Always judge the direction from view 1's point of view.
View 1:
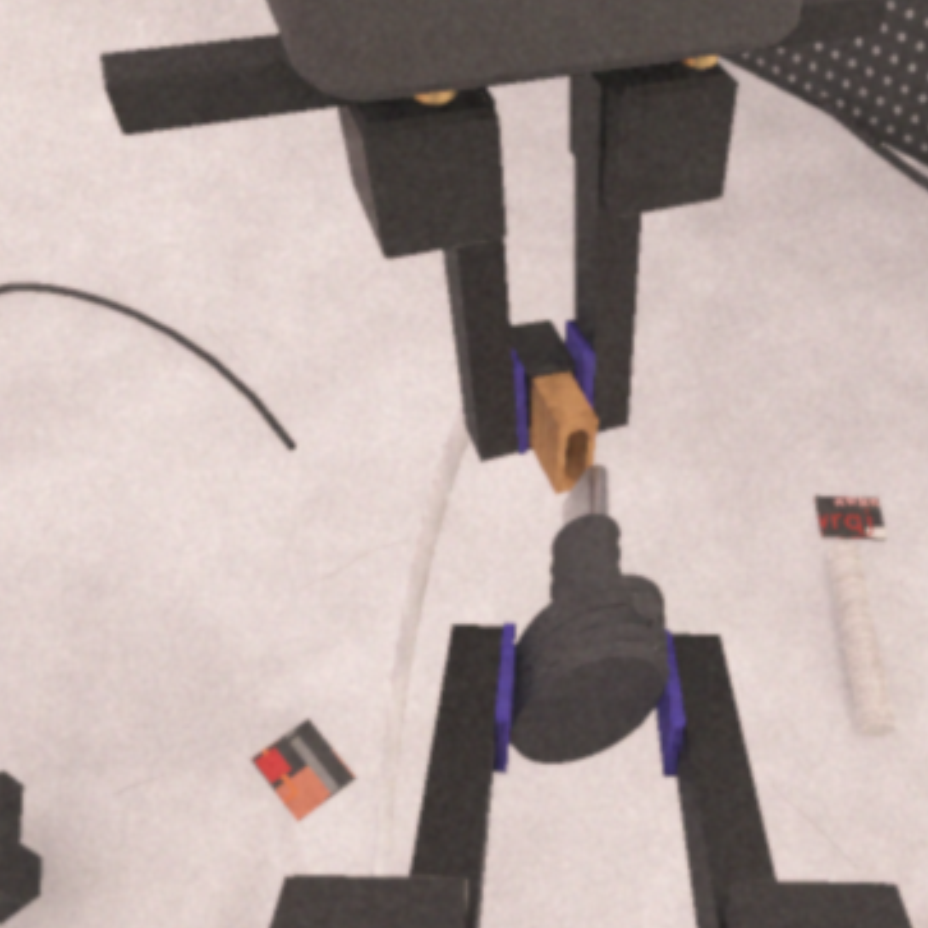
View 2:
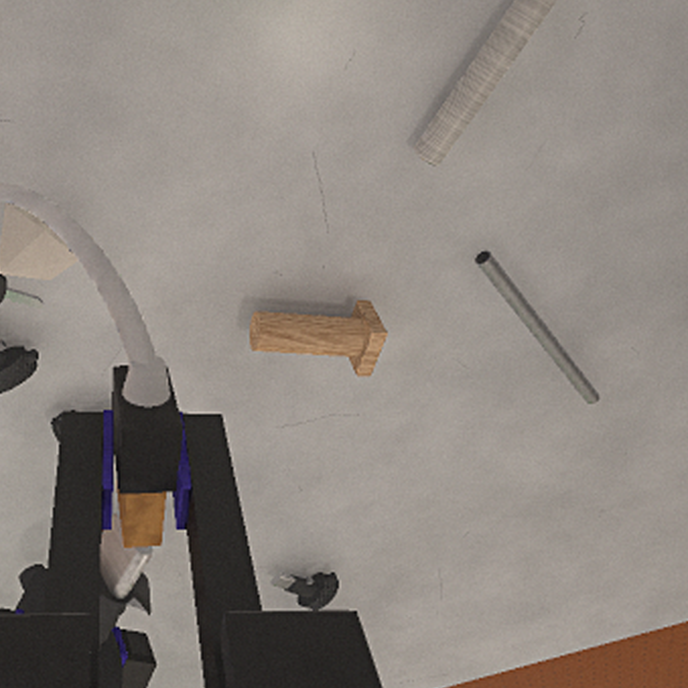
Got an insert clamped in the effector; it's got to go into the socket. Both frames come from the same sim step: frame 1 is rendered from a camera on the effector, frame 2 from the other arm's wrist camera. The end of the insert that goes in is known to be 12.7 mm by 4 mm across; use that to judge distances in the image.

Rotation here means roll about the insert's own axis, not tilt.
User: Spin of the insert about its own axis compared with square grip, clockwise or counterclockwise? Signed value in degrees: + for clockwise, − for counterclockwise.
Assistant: +23
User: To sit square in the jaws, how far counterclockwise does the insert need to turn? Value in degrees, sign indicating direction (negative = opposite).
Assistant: +23
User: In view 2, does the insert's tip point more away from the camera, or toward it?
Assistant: Toward
